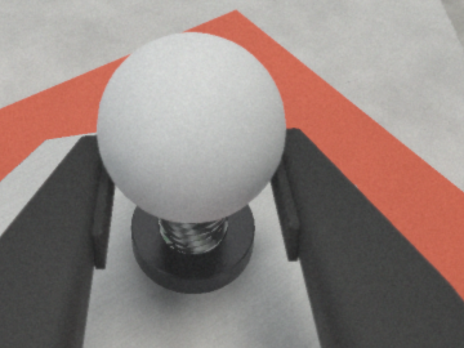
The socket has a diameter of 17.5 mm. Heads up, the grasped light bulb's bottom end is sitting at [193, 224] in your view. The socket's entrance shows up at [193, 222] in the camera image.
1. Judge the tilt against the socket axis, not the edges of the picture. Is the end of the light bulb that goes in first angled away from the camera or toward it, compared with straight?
away
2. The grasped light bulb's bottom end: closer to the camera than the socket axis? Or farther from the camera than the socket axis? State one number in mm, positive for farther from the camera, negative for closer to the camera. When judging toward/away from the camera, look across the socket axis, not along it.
-1
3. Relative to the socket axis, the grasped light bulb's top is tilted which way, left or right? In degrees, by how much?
1° left
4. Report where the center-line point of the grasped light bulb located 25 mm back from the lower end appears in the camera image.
[192, 165]
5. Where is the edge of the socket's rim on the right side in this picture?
[228, 223]
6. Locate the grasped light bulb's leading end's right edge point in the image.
[224, 225]
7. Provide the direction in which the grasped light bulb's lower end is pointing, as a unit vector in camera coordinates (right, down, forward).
[0.01, 0.71, 0.70]
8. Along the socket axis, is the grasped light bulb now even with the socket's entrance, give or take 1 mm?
Yes
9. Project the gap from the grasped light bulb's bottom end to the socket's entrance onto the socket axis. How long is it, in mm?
1 mm
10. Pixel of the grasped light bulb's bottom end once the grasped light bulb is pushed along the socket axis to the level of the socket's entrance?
[193, 227]
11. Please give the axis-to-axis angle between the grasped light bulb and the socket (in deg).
6
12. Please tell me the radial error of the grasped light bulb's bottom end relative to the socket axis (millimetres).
1
